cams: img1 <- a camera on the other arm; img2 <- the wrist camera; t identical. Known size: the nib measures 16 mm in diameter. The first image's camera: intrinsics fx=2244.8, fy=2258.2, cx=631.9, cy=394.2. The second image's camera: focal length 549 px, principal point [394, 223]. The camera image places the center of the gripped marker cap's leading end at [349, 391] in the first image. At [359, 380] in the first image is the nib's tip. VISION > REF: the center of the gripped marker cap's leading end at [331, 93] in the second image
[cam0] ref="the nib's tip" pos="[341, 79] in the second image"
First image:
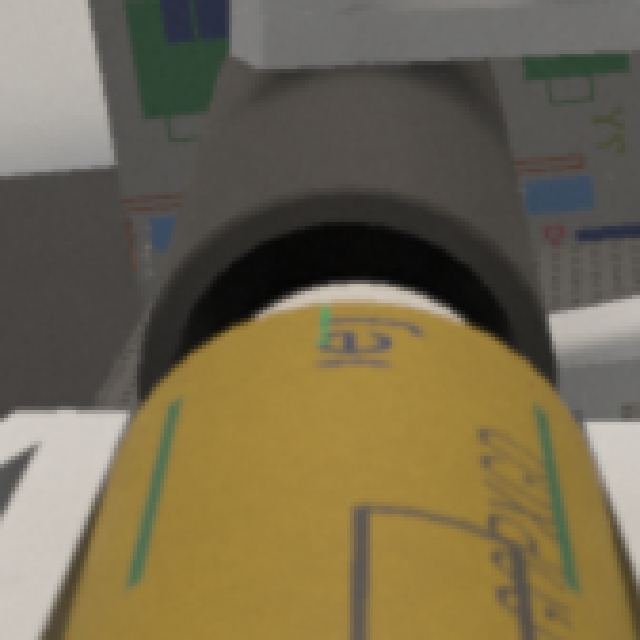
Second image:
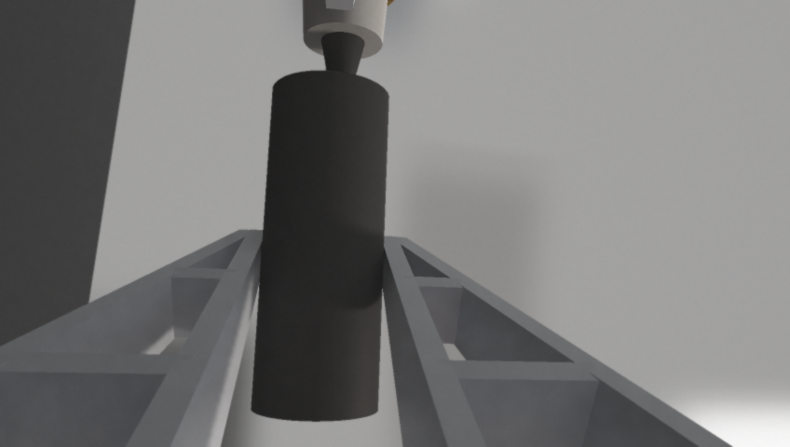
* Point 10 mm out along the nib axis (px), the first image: [361, 313]
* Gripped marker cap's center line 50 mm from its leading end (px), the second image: [316, 380]
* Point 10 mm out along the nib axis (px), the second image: [338, 132]
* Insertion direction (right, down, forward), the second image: [0.03, -0.99, 0.14]
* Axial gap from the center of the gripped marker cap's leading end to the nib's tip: 2.7 mm
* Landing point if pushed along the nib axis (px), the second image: [332, 79]
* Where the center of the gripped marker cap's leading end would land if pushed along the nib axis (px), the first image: [349, 411]

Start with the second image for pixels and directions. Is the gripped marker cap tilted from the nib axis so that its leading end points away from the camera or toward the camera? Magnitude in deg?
0°
